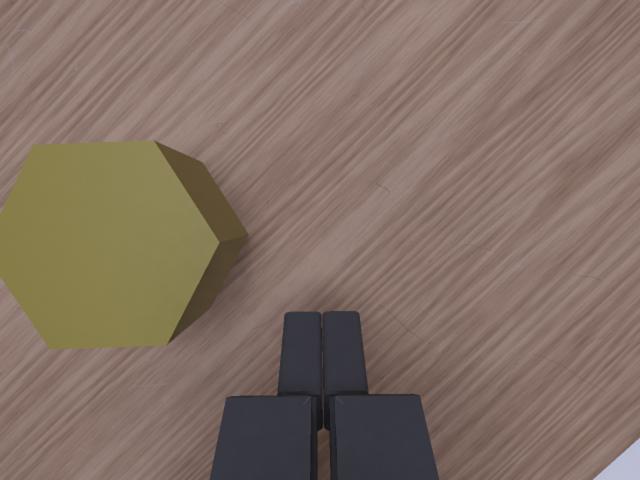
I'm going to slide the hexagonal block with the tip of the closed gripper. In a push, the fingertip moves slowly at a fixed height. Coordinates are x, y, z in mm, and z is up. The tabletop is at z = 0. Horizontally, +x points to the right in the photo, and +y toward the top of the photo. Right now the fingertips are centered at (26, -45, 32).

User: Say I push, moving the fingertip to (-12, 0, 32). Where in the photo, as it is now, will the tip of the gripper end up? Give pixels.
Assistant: (185, 172)

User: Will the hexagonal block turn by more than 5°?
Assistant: Yes.
